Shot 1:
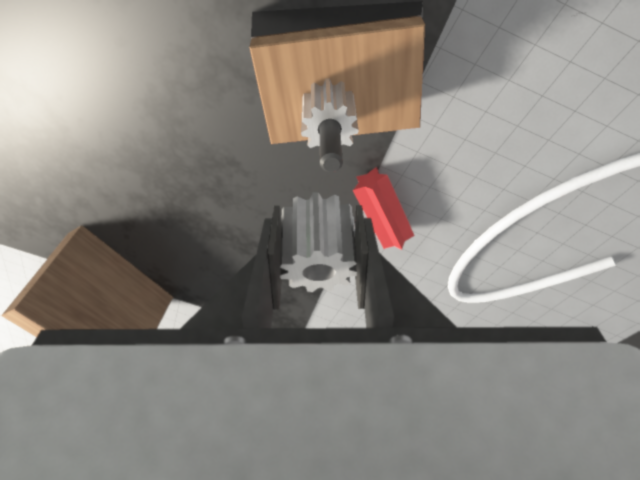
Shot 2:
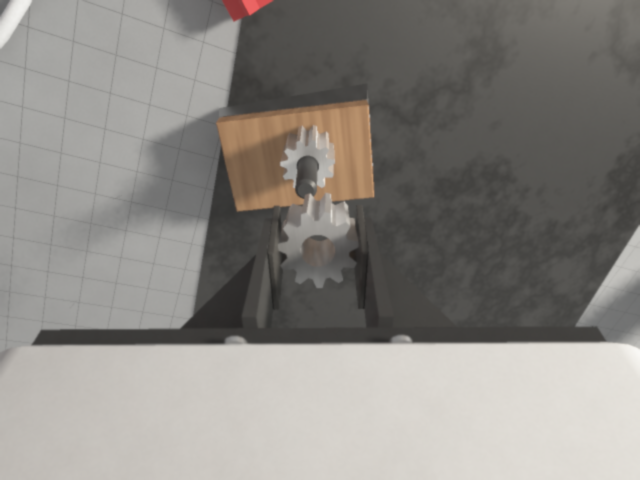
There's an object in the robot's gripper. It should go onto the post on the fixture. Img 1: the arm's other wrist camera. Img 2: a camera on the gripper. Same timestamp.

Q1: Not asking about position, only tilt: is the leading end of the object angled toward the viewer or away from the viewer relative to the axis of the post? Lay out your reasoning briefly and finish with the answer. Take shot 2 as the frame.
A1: Leading end at (319, 226)
20 mm back along its center line: (317, 250)
If it were straight, that would be at (318, 261)
The difference has a component of 10.9 px toward the viewer
At about 3.0 px/mm, that's 10.9 / 3.0 = 3.6 mm
Its back end leans asin(3.6 / 20) = 10° that way, so its leading end points away from the viewer
So: away
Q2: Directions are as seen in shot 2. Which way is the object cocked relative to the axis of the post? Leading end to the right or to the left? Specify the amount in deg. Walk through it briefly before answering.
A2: Leading end at (319, 226)
20 mm back along its center line: (317, 250)
If it were straight, that would be at (318, 261)
The difference has a component of 1.7 px to the left
At about 3.57 px/mm, that's 1.7 / 3.57 = 0.5 mm
Its back end leans asin(0.5 / 20) = 1° that way, so its leading end points to the right
So: 1° right
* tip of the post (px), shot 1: (331, 164)
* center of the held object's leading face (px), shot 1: (317, 216)
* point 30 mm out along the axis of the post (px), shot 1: (334, 220)
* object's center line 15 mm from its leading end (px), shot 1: (318, 256)
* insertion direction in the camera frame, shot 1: [-0.01, -0.70, 0.71]
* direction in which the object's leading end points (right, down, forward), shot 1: [-0.02, -0.82, 0.57]
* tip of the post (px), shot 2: (305, 190)
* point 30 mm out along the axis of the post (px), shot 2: (302, 230)
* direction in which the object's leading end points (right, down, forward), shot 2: [0.02, -0.35, 0.94]
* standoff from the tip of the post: 27.8 mm
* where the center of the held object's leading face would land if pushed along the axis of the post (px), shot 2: (319, 190)
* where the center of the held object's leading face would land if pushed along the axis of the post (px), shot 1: (316, 165)
